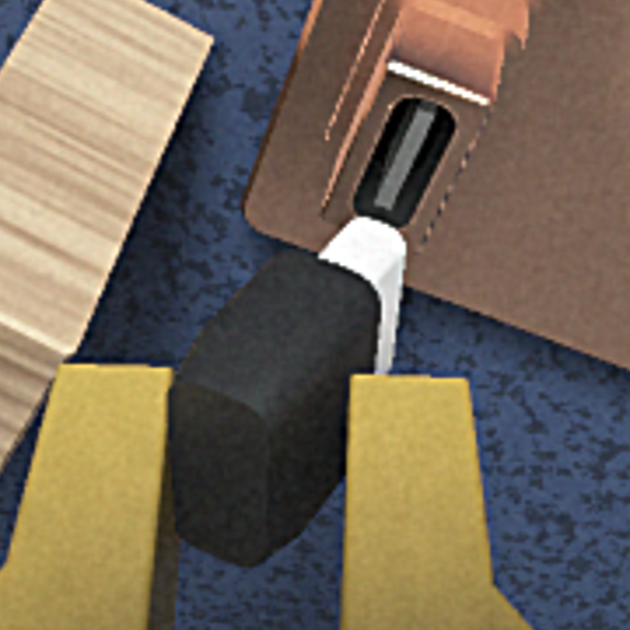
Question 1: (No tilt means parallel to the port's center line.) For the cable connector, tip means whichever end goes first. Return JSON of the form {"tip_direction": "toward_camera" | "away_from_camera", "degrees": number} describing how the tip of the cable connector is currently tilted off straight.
{"tip_direction": "away_from_camera", "degrees": 6}

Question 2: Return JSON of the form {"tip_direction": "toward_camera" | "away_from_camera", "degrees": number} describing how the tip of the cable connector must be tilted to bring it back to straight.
{"tip_direction": "toward_camera", "degrees": 6}

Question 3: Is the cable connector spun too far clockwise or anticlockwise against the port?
anticlockwise

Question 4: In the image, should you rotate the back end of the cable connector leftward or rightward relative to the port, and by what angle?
Rightward, 17°

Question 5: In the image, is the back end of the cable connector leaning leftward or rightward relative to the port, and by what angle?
Leftward, 17°

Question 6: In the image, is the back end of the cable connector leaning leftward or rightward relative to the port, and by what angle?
Leftward, 17°
